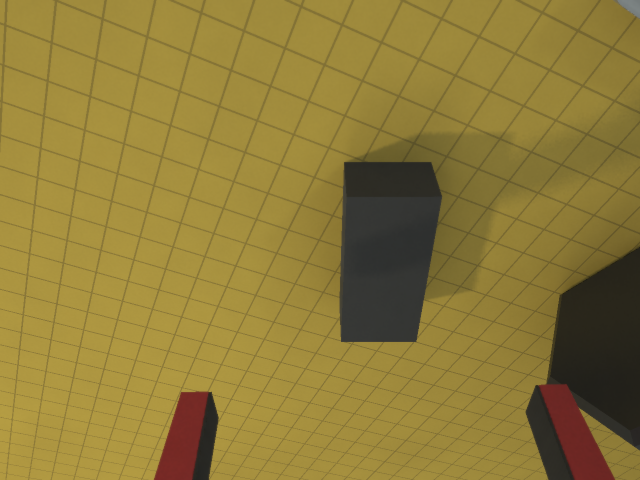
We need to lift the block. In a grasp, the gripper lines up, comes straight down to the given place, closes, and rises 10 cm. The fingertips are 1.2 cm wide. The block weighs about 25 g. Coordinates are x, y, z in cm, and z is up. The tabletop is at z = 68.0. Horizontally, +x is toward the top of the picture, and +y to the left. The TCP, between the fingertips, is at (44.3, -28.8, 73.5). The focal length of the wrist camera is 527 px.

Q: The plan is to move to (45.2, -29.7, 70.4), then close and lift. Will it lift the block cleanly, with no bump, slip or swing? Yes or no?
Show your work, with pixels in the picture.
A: Open fingertips: (255, 294) and (534, 288)
Their height above the table: 2.4 cm
Way in: clear.
Between the pads: nothing. They close 0.7 cm short of it.
Answer: No
